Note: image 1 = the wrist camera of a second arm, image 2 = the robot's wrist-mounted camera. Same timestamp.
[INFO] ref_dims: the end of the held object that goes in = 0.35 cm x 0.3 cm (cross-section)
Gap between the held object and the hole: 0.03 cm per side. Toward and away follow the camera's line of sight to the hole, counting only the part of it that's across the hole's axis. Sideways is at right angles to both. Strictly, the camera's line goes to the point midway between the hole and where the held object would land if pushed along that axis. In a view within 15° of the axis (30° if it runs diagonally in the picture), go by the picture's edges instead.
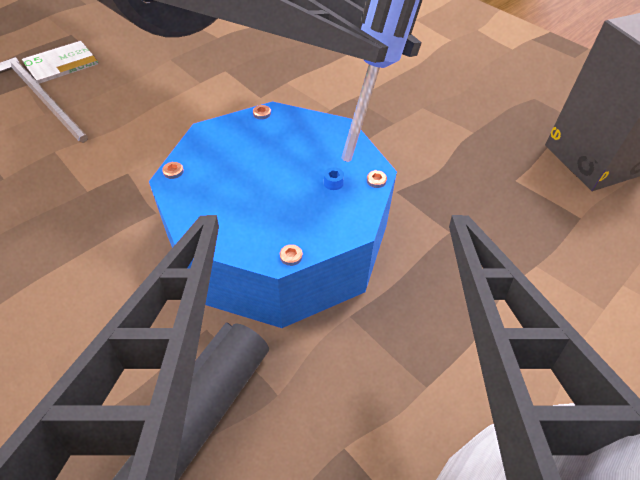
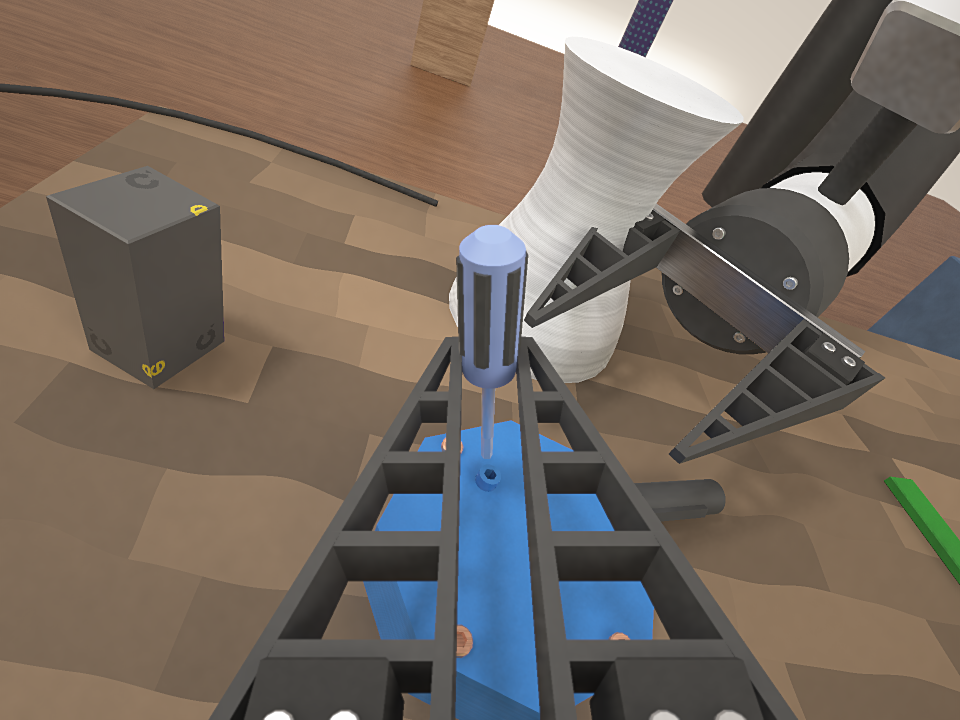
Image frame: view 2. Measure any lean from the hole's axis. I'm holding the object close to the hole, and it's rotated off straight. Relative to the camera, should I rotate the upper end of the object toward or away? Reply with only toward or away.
away
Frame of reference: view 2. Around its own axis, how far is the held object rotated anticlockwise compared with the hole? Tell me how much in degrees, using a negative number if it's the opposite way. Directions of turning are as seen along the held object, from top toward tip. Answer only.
0
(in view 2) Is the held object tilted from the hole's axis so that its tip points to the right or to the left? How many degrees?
right, 16°
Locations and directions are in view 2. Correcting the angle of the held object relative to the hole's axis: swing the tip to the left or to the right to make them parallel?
left
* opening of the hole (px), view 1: (334, 174)
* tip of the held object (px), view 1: (346, 159)
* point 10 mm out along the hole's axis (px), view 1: (335, 151)
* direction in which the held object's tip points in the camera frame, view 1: [-0.23, 0.76, 0.60]
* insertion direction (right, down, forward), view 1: [-0.02, 0.62, 0.78]
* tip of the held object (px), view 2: (486, 455)
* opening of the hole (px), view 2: (490, 474)
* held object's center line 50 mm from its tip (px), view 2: (490, 325)
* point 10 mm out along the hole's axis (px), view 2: (501, 455)
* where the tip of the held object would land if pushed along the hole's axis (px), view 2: (480, 466)
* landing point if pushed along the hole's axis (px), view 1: (345, 172)
